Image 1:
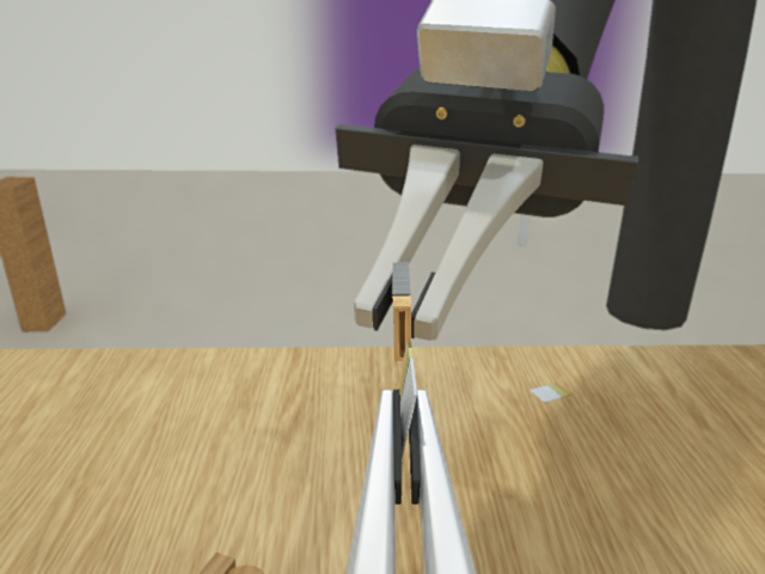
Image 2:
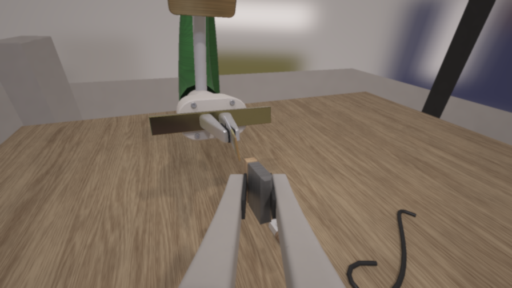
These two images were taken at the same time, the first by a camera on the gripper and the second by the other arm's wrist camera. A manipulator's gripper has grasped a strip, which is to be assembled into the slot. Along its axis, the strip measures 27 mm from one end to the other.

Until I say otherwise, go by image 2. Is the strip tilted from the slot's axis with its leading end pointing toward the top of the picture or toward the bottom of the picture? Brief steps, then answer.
Leading end at [237, 149]
20 mm back along its center line: [229, 132]
If it were straight, that would be at [230, 141]
The difference has a component of 8.9 px toward the top of the picture
At about 1.46 px/mm, that's 8.9 / 1.46 = 6.1 mm
Its tail end leans asin(6.1 / 20) = 18° that way, so its leading end points toward the bottom of the picture
Final answer: Down
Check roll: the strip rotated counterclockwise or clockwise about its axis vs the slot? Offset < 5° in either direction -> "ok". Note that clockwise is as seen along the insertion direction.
Clockwise
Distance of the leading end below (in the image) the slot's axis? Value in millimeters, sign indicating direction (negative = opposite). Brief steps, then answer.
Leading end at [237, 149], slot at [249, 178]
Gap along the axis ≈ 23.1 mm
Pushed straight in, it lands at [249, 163]
Its miss has a component of 14.6 px toward the top of the picture
Scale that way ≈ 1.84 px/mm
Offset = 14.6 / 1.84 = 7.9 mm
Final answer: -7.9
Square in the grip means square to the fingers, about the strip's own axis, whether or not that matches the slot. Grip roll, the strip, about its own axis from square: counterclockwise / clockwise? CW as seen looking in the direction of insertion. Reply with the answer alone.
Clockwise
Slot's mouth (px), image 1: [402, 335]
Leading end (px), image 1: [402, 372]
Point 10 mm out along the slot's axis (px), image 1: [403, 359]
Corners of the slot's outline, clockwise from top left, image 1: [399, 311], [405, 311], [405, 358], [400, 358]
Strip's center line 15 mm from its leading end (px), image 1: [405, 401]
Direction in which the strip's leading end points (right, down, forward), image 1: [-0.01, -0.34, 0.94]
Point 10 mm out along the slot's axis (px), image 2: [243, 170]
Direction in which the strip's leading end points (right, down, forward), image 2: [0.34, 0.55, -0.76]
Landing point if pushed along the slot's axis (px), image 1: [400, 315]
